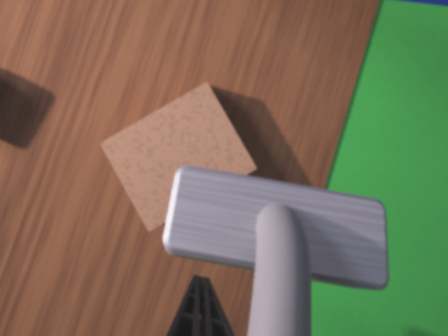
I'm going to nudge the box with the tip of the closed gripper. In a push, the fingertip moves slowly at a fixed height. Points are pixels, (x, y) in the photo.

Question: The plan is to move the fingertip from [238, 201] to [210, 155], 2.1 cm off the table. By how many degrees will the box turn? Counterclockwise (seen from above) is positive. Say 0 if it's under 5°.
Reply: 20

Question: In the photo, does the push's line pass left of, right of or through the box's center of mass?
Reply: Right of it

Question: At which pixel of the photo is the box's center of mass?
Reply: [179, 153]

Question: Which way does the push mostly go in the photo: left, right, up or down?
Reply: up
